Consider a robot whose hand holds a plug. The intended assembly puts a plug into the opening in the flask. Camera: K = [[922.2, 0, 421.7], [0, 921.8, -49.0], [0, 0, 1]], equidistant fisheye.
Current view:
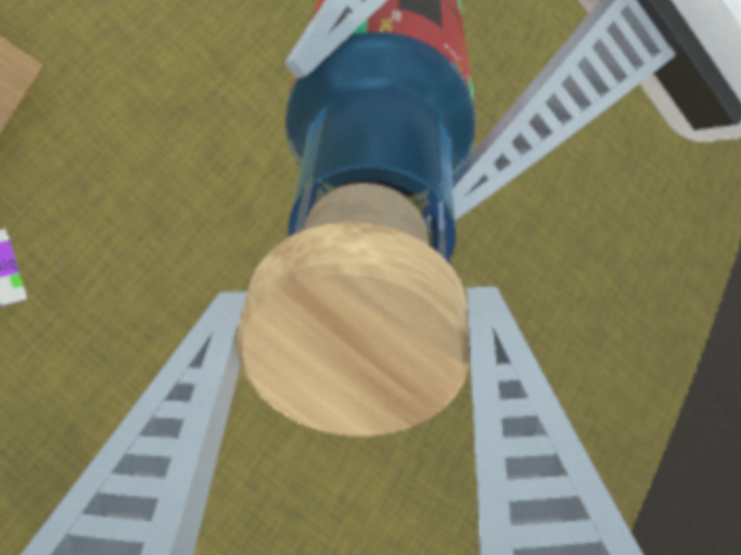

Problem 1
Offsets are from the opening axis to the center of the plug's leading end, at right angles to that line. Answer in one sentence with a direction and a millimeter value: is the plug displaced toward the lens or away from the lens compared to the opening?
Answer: It is displaced 5.2 mm toward the lens.

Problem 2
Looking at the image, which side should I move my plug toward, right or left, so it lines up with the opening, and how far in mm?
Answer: Right, 0.9 mm

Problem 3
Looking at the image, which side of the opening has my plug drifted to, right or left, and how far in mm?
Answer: Left, 0.9 mm

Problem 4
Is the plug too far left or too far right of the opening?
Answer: left
